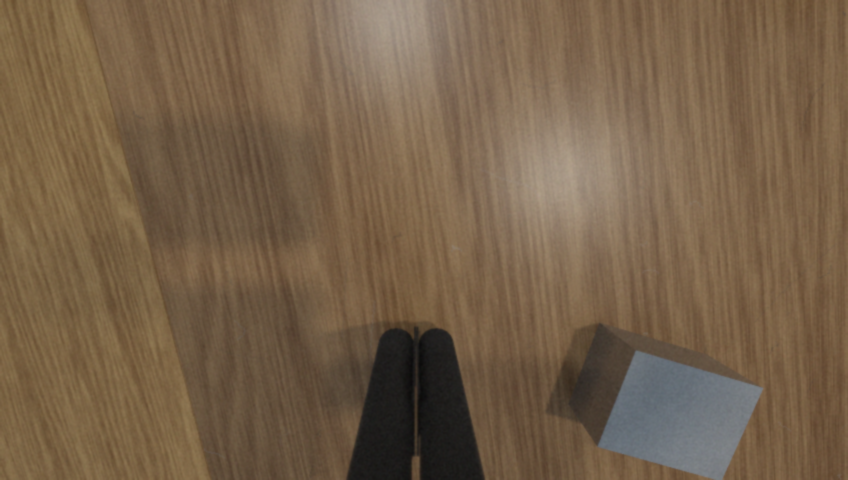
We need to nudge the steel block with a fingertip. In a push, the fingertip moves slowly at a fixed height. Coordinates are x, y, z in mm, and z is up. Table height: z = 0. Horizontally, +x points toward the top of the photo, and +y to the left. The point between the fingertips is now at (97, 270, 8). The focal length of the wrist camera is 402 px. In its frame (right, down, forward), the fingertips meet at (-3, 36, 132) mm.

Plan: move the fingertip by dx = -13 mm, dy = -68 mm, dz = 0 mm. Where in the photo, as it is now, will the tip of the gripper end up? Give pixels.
(619, 384)

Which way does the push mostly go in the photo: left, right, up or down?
right

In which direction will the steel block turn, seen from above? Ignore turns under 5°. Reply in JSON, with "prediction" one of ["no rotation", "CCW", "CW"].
{"prediction": "no rotation"}
